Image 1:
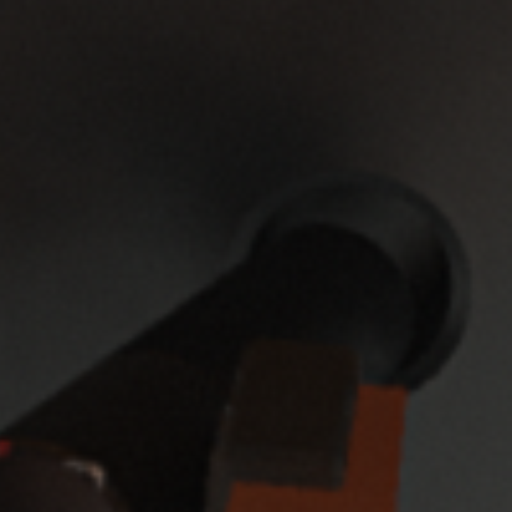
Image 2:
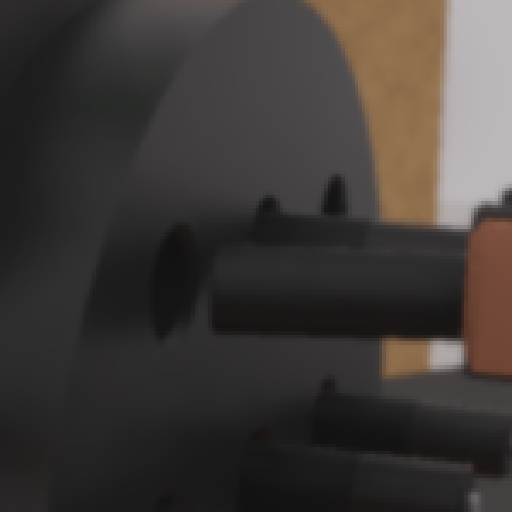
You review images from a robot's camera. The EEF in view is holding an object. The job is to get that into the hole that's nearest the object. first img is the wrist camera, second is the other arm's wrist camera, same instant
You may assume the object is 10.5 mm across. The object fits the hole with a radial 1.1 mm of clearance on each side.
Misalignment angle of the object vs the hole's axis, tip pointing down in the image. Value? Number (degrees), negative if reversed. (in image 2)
3

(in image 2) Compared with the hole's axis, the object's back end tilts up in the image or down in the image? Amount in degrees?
Up, 3 degrees

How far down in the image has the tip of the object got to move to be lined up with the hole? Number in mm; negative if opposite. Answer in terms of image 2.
0

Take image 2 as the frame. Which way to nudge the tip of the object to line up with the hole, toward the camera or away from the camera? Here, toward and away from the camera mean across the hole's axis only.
Toward

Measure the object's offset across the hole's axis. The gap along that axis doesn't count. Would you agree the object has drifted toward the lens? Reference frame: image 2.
No

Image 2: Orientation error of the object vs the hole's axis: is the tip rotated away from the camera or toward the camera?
Toward
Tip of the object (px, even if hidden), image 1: (328, 309)
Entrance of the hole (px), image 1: (346, 291)
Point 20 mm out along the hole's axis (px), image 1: (335, 390)
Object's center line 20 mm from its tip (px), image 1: (213, 404)
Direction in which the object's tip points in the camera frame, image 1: [0.24, -0.15, 0.96]
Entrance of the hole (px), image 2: (175, 286)
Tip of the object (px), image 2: (213, 288)
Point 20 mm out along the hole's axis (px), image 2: (339, 302)
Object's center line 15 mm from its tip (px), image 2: (342, 293)
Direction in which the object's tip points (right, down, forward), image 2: [-1.00, -0.04, 0.00]
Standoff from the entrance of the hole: 4 mm
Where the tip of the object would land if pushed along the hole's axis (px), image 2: (178, 284)
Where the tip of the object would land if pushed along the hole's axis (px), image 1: (331, 289)

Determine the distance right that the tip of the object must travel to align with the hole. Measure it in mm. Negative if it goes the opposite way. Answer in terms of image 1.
1

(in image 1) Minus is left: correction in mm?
1 mm
